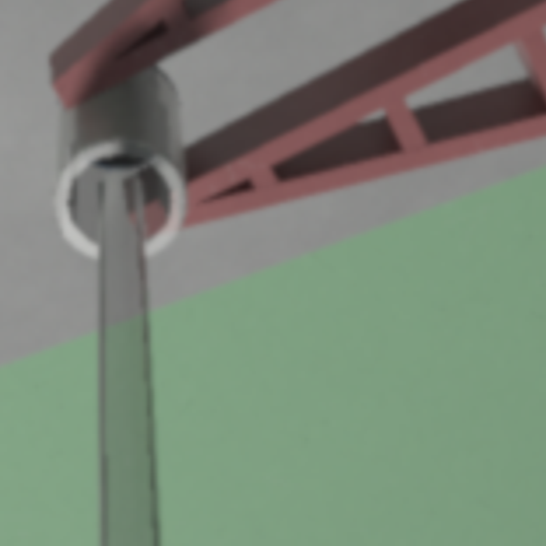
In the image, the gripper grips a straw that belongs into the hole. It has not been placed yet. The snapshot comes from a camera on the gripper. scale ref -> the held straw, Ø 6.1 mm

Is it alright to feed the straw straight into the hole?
Yes. It's lined up and straight, so slide it straight in.
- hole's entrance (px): (119, 202)
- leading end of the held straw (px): (120, 190)
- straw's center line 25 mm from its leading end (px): (122, 272)
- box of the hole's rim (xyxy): [67, 154, 172, 250]
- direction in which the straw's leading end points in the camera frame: [-0.03, -0.48, 0.88]
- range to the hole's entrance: 26.6 cm
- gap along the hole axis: 0.2 mm
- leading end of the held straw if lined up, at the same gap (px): (119, 203)
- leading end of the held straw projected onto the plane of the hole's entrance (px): (120, 190)
